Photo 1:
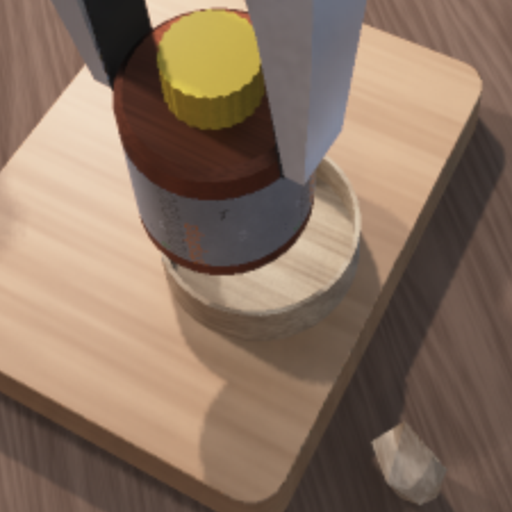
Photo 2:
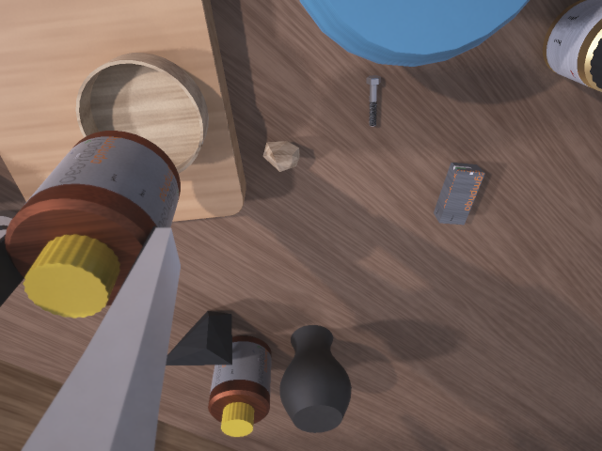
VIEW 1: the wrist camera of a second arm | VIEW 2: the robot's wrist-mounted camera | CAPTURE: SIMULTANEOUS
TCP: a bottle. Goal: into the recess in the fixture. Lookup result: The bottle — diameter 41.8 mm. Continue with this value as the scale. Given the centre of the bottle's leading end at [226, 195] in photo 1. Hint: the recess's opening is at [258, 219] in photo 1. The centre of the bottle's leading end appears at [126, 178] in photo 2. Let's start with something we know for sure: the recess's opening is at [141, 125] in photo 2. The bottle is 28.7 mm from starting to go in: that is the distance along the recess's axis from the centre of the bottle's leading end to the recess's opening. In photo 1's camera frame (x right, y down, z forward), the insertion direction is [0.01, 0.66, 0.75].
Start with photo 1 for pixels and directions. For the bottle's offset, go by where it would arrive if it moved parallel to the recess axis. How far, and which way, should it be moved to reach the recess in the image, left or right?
7.2 mm right
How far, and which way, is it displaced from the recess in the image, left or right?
7.2 mm left
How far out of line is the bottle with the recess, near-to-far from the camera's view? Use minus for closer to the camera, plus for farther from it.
-8.9 mm
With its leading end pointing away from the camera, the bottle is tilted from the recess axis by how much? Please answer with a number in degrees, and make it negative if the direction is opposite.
4
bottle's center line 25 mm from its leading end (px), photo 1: [220, 143]
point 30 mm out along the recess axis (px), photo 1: [252, 157]
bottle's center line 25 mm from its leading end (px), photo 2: [107, 215]
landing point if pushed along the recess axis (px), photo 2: [147, 149]
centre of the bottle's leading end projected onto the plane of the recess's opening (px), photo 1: [234, 253]
